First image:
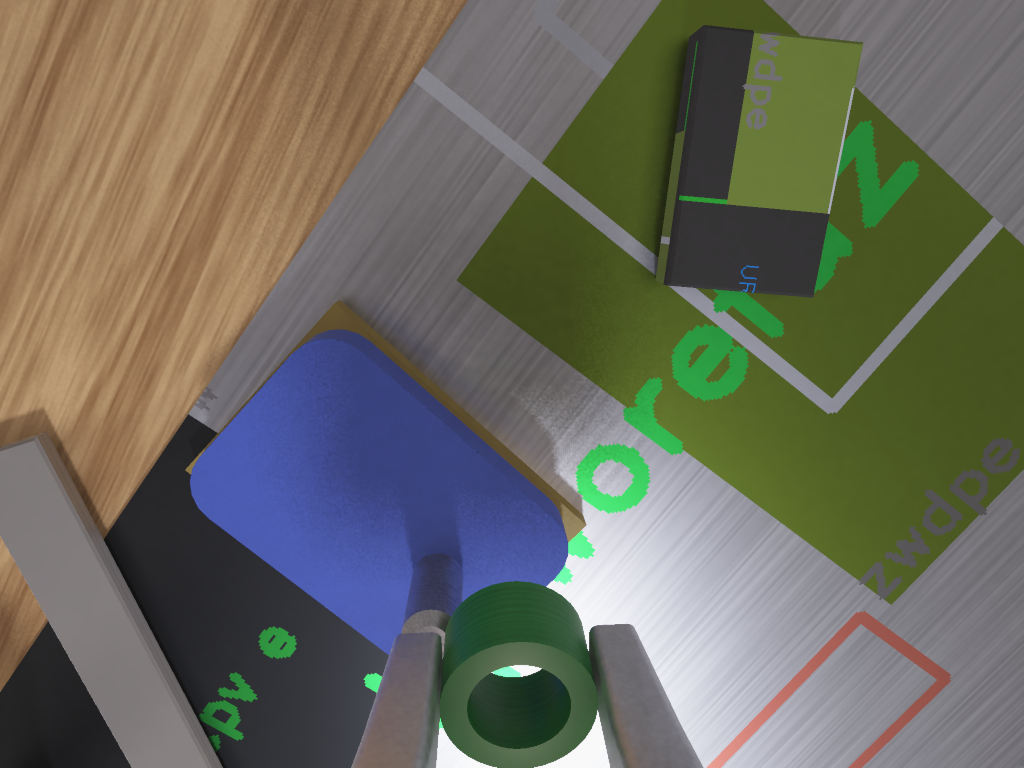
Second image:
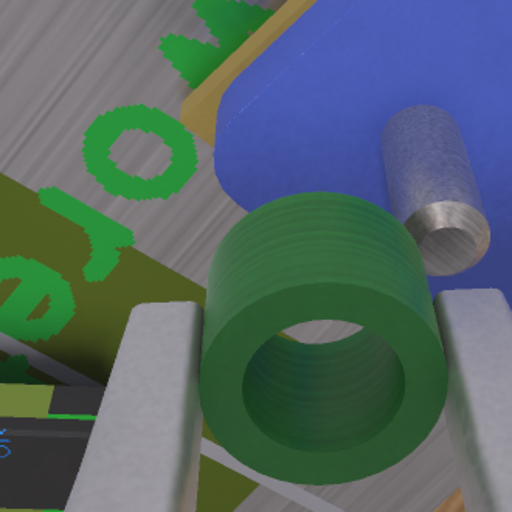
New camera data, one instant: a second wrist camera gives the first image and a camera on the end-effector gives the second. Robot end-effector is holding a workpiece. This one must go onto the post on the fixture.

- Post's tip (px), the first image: (430, 642)
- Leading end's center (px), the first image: (514, 639)
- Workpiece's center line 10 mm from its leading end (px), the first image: (517, 682)
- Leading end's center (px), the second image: (316, 284)
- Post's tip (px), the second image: (447, 251)
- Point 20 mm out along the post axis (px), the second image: (481, 393)
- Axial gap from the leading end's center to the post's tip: 0.0027 m
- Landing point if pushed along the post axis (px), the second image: (315, 268)
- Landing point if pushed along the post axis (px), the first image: (513, 630)

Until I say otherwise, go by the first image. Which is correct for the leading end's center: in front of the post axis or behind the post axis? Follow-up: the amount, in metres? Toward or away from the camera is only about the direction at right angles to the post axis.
0.0025 m in front

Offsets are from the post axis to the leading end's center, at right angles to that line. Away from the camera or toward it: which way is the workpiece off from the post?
toward

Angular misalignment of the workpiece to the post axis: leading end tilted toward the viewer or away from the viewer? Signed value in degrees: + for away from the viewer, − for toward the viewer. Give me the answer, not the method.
-4

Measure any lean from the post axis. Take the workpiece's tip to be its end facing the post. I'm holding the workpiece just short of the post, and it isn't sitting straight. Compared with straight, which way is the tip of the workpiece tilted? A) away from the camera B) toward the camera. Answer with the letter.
B

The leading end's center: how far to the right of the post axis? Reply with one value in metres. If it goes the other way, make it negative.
0.0146
